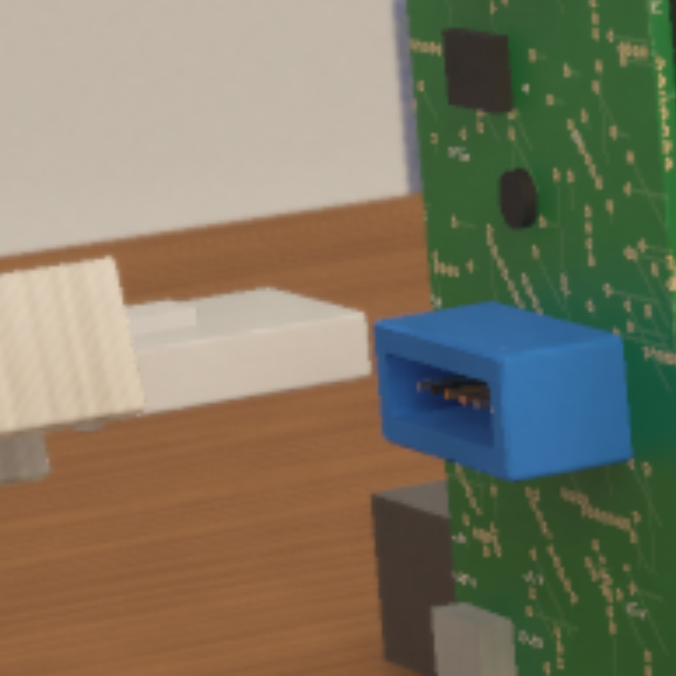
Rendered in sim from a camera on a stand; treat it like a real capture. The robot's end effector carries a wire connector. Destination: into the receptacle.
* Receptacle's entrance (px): (438, 400)
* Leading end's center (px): (320, 330)
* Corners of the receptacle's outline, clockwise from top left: (385, 351), (489, 382), (494, 450), (390, 416)
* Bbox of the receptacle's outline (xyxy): [385, 351, 494, 450]
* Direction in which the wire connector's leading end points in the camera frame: [0.90, -0.10, 0.43]
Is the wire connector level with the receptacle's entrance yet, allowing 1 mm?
No
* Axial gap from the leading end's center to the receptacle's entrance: 10.8 mm
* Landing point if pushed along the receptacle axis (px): (434, 312)
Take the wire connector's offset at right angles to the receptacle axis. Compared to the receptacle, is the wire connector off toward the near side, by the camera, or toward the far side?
Toward the near side, 2.1 mm.
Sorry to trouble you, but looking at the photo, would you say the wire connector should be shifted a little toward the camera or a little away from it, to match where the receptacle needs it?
away
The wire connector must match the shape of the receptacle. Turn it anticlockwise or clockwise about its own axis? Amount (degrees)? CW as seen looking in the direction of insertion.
1 degree clockwise
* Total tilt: 0 degrees
